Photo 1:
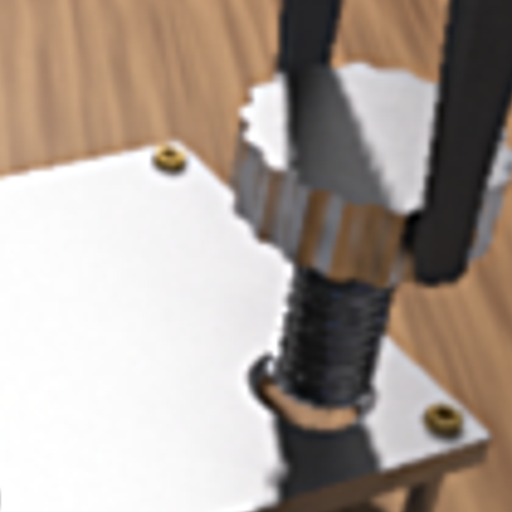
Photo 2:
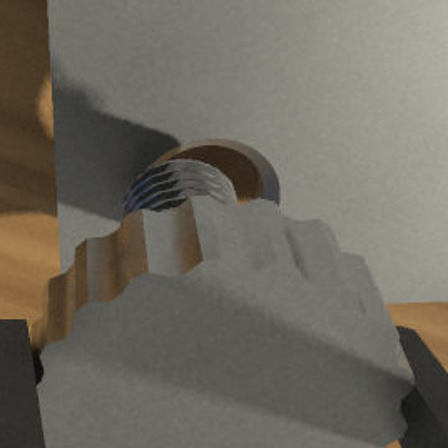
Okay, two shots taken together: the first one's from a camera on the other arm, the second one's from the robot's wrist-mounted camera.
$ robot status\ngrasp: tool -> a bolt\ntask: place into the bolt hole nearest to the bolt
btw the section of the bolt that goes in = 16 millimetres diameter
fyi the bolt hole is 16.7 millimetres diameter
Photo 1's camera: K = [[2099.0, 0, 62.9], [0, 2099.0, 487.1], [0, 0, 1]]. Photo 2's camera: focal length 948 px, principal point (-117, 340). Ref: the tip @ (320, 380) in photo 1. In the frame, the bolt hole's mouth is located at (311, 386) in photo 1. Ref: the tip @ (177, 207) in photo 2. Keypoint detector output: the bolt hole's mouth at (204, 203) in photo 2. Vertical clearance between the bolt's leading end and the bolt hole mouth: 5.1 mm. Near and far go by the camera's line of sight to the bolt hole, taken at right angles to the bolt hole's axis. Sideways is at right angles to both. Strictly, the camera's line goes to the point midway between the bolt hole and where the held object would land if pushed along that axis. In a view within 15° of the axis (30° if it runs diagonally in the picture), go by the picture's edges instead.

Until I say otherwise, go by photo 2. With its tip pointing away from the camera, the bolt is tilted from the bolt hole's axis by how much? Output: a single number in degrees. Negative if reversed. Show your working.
If it were straight, the bolt would be seen about 31° from end-on
It's seen about 30° from end-on
Its back end leans 31 - 30 = 1° towards the camera, so its tip points away from the camera
Answer: 1
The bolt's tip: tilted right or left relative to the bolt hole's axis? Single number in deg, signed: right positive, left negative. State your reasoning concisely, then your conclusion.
Tip at (177, 207)
30 mm back along its center line: (198, 334)
If it were straight, that would be at (202, 336)
The difference has a component of 3.8 px left
At about 9.04 px/mm, that's 3.8 / 9.04 = 0.4 mm
Its back end leans asin(0.4 / 30) = 1° that way, so its tip points right
Answer: 1
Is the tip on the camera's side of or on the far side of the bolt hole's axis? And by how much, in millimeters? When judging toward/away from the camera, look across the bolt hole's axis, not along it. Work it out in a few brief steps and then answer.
Photo 2: tip at (177, 207), bolt hole at (204, 203)
Photo 1: tip at (320, 380), bolt hole at (311, 386)
Let g be the gap along the axis, d the offset away from photo 2's camera, and s the offset to the right in photo 2
s ≈ -3.8 mm
In photo 2 it looks -0.5 mm out along the axis: 0.51 g + 0.86 d + 0.02 s = -0.5
In photo 1 it looks 1.2 mm out along the axis: 0.81 g + 0.48 d + 0.34 s = 1.2
Solving: g = 5.2 mm, d = -3.6 mm
Answer: 3.6 mm to the camera's side
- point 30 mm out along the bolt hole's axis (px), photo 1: (348, 225)
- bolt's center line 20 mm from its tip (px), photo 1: (345, 273)
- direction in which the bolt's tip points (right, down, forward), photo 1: [-0.10, 0.75, 0.65]
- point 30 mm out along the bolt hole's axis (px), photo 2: (234, 327)
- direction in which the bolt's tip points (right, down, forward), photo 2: [0.16, -0.60, 0.78]
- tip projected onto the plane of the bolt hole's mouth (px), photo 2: (173, 189)
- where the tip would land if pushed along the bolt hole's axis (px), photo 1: (314, 407)
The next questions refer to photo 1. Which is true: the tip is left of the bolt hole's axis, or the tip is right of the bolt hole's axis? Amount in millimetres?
1.1 mm right
